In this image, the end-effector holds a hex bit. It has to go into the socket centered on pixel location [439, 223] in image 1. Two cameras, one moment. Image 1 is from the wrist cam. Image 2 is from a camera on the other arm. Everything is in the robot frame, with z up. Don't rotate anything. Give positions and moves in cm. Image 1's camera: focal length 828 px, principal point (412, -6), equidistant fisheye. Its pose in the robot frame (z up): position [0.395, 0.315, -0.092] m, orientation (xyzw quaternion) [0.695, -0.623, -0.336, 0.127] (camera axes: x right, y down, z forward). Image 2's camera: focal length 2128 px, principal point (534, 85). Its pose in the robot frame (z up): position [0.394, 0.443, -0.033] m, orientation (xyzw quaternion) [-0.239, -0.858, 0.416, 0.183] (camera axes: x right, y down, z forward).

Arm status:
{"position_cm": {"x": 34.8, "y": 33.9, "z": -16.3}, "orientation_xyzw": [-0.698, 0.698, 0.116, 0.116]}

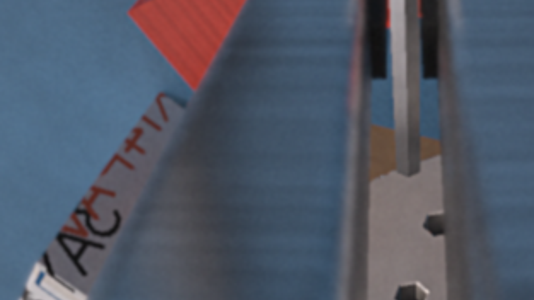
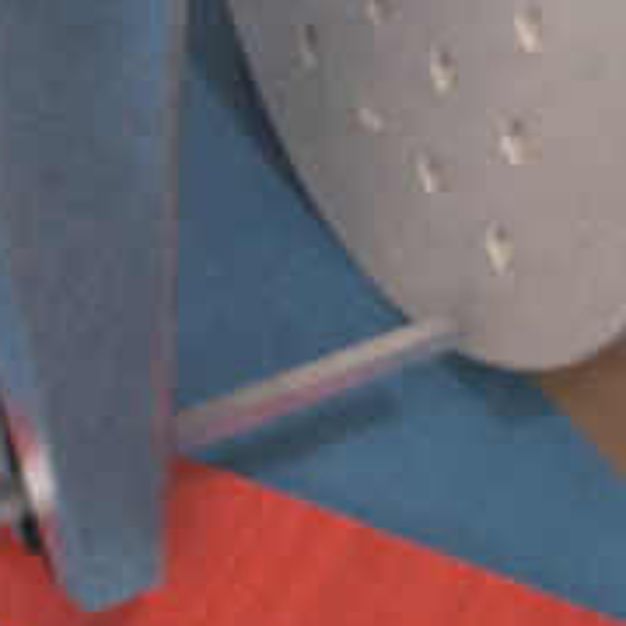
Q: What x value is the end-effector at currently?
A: 34.8 cm
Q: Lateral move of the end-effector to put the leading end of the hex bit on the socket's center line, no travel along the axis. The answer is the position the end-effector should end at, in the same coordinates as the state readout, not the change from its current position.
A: {"x": 34.8, "y": 33.4, "z": -16.1}
